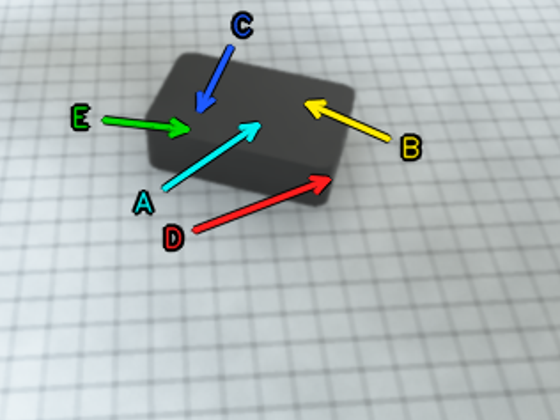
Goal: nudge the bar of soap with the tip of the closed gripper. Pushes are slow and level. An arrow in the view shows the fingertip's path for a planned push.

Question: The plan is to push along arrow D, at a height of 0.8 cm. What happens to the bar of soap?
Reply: It slides, and turns counterclockwise by about 20° (seen from above).
